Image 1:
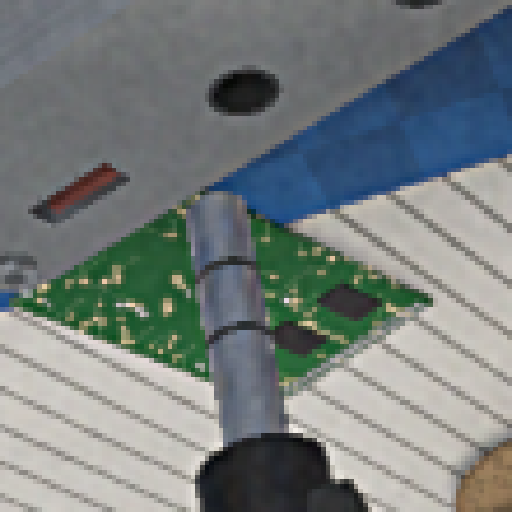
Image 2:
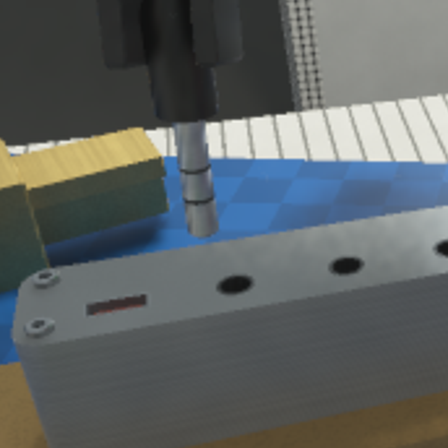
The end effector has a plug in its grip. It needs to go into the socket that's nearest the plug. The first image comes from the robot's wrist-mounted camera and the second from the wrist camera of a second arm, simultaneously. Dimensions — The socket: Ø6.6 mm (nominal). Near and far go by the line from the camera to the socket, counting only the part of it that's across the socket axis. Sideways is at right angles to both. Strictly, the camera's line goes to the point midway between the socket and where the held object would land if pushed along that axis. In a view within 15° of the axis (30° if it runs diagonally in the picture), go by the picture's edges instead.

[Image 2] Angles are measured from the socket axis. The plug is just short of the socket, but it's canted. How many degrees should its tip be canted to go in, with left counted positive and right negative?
-2.9°
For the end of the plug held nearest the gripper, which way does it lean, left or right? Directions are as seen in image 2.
right
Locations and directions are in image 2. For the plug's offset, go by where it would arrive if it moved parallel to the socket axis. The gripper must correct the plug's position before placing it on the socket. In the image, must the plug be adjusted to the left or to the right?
To the right
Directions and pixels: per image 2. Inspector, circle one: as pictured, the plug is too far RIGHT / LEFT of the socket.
Left
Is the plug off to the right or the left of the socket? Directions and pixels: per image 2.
It's off to the left.
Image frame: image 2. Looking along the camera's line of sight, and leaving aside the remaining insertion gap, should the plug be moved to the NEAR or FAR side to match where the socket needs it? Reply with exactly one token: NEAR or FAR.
NEAR
